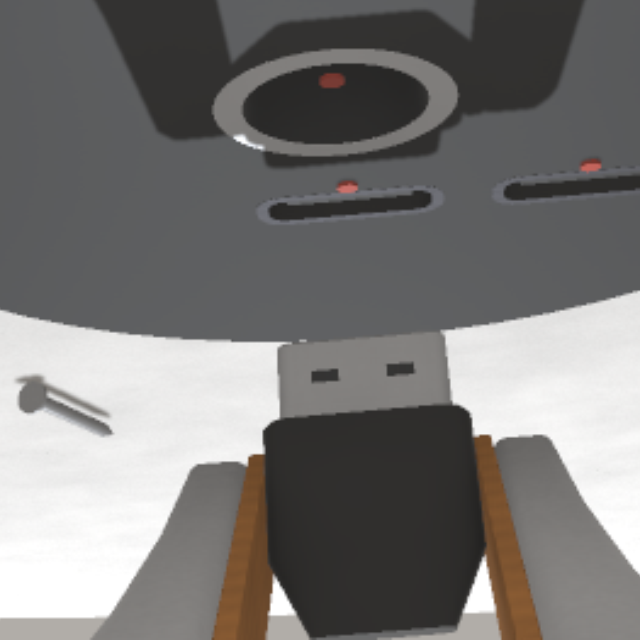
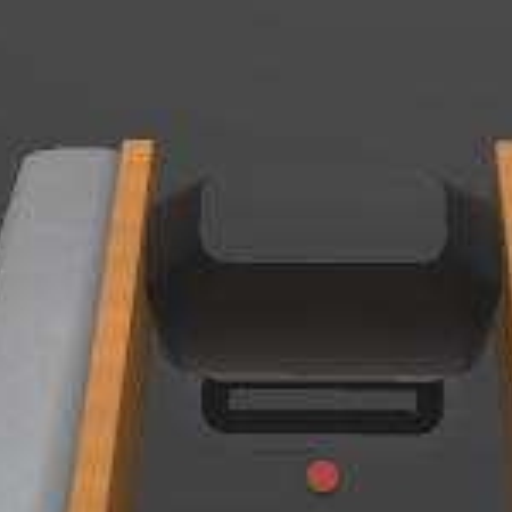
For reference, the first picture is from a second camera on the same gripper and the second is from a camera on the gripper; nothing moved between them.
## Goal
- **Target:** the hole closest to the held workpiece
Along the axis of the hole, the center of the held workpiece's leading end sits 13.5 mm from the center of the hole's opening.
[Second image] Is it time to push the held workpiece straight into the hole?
Yes. It's lined up and straight, so push it straight in.
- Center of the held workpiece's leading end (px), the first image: (360, 342)
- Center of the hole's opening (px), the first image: (350, 205)
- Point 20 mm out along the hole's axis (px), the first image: (366, 415)
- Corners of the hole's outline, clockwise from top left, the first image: (266, 203), (431, 188), (432, 207), (271, 221)
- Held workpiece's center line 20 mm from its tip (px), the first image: (379, 577)
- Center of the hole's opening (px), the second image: (322, 396)
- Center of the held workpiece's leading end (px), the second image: (323, 345)
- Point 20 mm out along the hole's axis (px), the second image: (323, 313)
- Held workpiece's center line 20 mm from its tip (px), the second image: (323, 243)
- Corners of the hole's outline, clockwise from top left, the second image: (203, 359), (443, 361), (444, 435), (200, 433)
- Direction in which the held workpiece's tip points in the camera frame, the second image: [0.01, 0.45, 0.89]
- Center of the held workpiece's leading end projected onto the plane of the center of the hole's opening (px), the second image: (322, 398)
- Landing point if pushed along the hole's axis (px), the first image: (350, 204)
